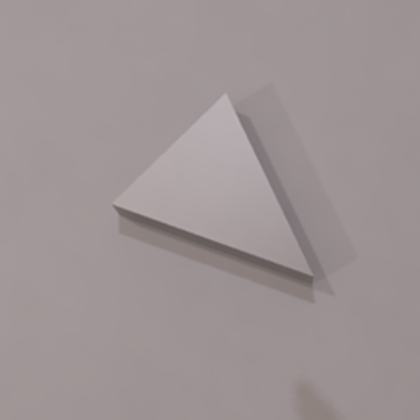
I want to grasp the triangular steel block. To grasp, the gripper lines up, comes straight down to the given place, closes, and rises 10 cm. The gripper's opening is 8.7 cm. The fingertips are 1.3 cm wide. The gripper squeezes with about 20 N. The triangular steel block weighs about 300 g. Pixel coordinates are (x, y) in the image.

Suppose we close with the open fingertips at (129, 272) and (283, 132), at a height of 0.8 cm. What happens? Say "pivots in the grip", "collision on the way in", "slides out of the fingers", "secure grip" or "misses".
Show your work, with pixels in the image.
Way in: clear.
The fingers overlap it by 0.6 cm from their tips.
Width at the pads: 5.0 cm
Once gripped, the pads press on it about 25° from head-on.
Weight: about 300 g
Center of mass: (218, 195), 0.1 cm horizontally from the middle of where it's gripped
The pads can hold that.
Answer: secure grip
